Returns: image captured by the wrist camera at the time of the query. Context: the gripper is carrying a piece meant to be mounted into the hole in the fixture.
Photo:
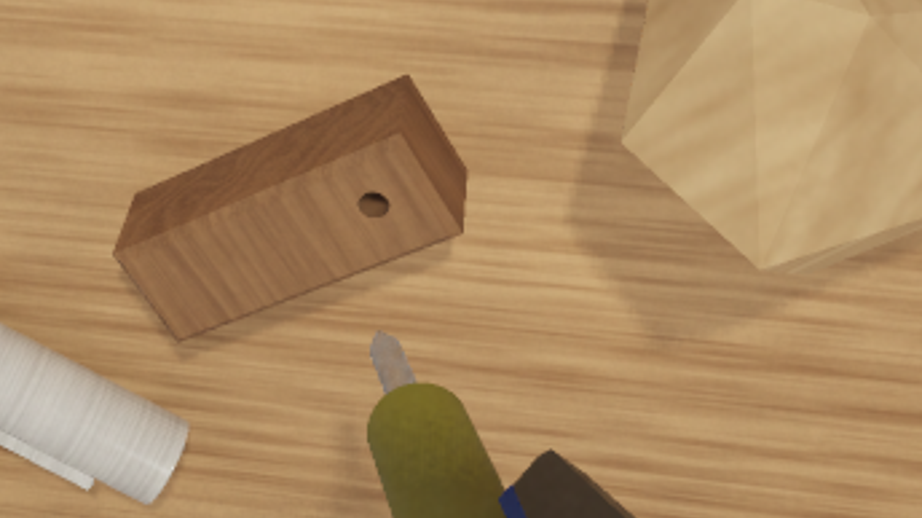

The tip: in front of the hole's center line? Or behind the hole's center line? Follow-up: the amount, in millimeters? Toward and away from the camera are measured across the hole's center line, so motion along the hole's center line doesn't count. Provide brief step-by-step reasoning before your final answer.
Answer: Tip at x=378, y=332, hole at x=373, y=205
Gap along the axis ≈ 50.3 mm
Pushed straight in, it lands at x=405, y=131
Its miss has a component of 77.3 px toward the viewer
Scale that way ≈ 5.29 px/mm
Offset = 77.3 / 5.29 = 14.6 mm
Answer: 14.6 mm in front
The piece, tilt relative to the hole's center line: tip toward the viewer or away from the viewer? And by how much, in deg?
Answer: 19° away
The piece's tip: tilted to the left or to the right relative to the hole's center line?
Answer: Left
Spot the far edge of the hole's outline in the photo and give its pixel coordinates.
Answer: x=372, y=217
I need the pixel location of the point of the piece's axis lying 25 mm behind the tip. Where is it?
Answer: x=410, y=411
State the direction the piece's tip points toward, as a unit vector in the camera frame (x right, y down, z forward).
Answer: [-0.01, -0.27, 0.96]
